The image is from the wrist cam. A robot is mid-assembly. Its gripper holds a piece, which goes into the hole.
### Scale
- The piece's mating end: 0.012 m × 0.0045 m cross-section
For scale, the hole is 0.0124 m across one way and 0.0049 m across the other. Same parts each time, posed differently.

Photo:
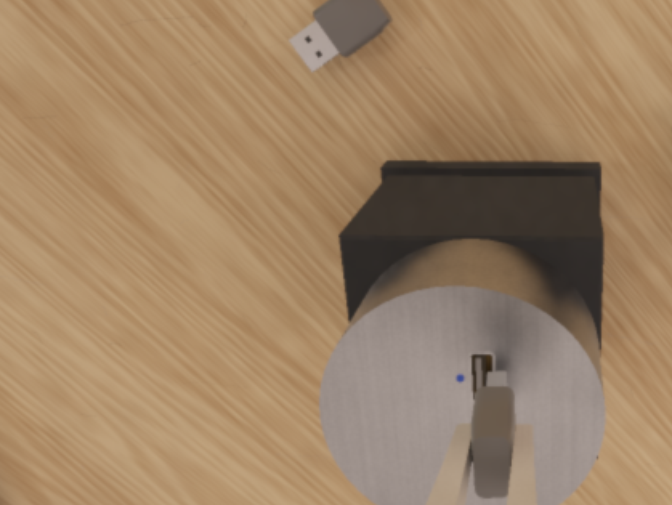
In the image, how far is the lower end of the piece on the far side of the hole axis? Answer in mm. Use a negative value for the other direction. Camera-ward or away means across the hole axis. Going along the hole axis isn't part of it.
1.2
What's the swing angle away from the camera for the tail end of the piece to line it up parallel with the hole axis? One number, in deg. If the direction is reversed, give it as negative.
1.7
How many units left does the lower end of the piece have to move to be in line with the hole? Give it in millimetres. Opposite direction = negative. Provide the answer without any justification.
4.2
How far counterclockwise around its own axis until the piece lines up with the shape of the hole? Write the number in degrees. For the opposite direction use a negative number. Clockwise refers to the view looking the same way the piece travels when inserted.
-0.7
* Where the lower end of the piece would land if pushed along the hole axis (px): [499, 385]

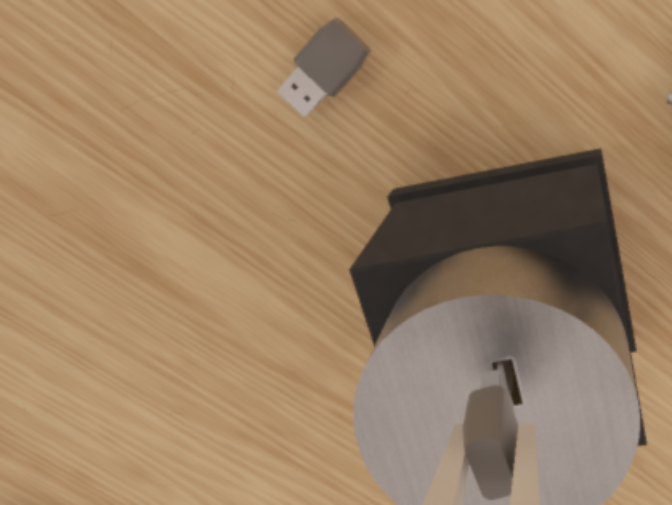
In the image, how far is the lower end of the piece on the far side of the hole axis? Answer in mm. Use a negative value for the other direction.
1.0
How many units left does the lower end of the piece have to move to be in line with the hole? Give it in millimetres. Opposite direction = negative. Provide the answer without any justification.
-1.6
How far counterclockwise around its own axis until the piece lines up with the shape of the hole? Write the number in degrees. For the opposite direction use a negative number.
-5.2
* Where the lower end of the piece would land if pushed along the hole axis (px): [500, 386]

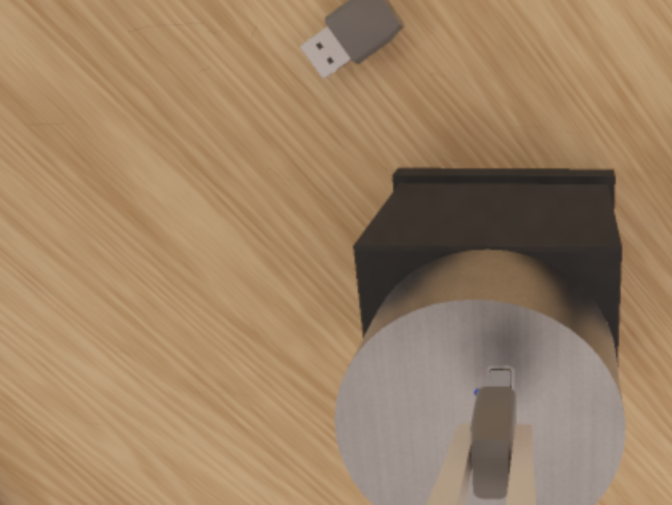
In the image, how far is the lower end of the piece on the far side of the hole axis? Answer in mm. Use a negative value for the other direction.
0.0
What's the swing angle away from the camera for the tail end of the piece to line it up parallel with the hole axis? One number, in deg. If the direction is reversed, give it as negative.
0.0
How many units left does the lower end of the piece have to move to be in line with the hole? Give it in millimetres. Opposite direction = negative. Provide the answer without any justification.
0.0
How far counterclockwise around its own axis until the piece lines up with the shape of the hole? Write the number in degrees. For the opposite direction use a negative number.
0.0
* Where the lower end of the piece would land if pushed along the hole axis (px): [500, 392]

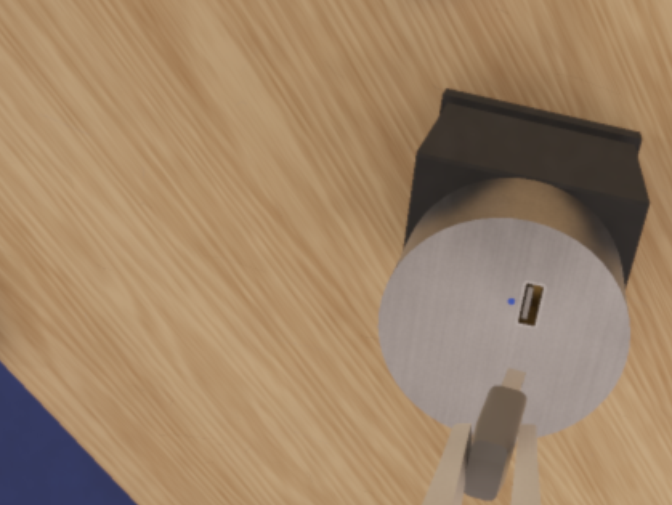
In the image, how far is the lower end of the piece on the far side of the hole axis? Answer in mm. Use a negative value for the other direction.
5.1
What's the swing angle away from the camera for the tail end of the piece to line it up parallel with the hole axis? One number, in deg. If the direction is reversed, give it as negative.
0.8
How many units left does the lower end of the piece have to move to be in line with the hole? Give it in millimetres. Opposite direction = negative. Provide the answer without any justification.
-2.3
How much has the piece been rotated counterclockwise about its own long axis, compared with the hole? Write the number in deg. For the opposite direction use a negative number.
-1.4
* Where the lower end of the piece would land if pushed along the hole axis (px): [520, 320]

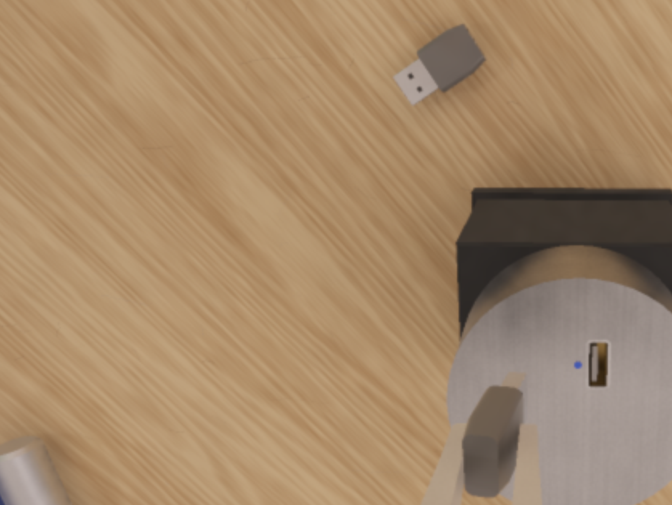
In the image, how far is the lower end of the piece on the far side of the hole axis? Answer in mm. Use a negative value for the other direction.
-1.4
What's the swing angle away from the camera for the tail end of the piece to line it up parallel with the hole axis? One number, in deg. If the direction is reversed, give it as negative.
-2.7
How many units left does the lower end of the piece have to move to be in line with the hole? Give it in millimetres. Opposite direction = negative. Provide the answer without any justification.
-19.7
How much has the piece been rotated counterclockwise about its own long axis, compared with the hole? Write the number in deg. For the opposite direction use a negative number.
0.0
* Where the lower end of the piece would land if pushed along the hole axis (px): [522, 360]

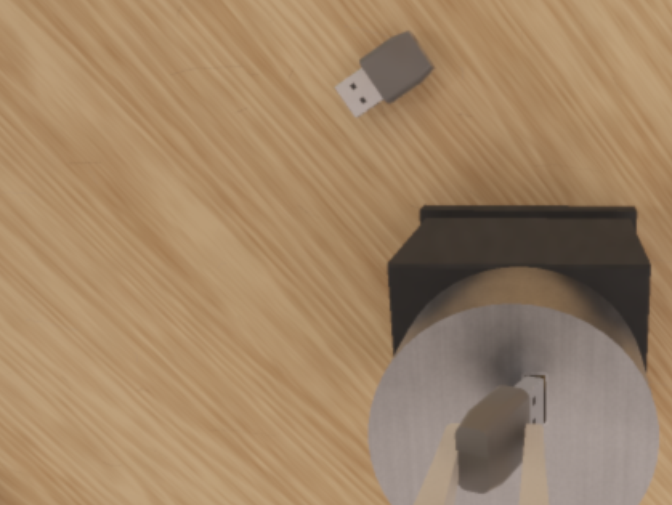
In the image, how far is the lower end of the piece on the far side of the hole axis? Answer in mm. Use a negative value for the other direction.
-0.1
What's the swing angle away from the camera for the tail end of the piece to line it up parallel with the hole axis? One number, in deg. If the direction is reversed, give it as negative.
-2.4
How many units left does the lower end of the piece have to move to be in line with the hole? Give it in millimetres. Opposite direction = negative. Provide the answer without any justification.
0.0
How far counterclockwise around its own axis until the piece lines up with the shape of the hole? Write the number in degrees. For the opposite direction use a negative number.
0.0
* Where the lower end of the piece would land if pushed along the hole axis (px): [535, 398]

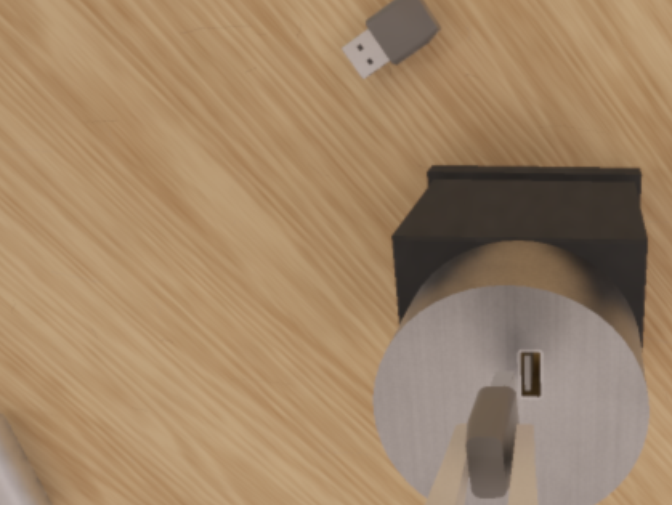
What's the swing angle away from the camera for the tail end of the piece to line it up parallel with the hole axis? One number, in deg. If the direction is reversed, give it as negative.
0.3
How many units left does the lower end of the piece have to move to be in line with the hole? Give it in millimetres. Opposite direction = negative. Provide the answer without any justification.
-4.9
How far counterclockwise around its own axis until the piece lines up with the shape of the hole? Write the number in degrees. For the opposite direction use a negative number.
-4.1
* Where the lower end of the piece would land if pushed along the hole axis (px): [510, 373]

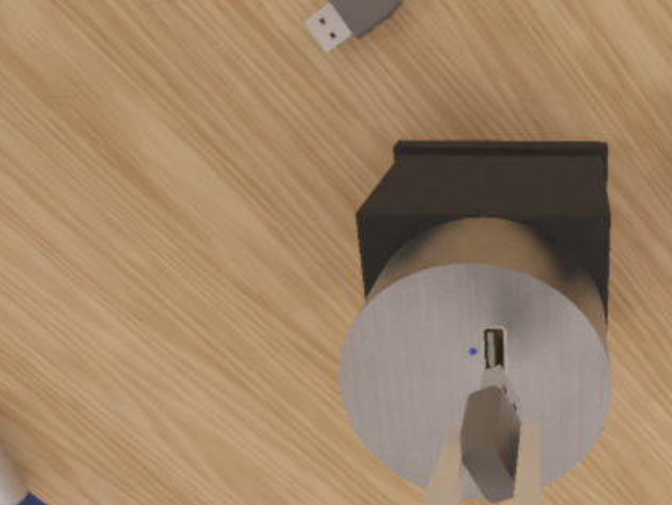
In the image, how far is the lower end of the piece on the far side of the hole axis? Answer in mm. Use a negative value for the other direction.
1.0
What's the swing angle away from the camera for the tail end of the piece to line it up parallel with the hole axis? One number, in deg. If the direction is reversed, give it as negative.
-3.5
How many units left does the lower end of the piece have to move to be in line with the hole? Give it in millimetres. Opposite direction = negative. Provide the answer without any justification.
3.4
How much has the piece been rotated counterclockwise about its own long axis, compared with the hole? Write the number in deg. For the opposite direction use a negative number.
23.8
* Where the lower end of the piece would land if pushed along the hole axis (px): [507, 356]
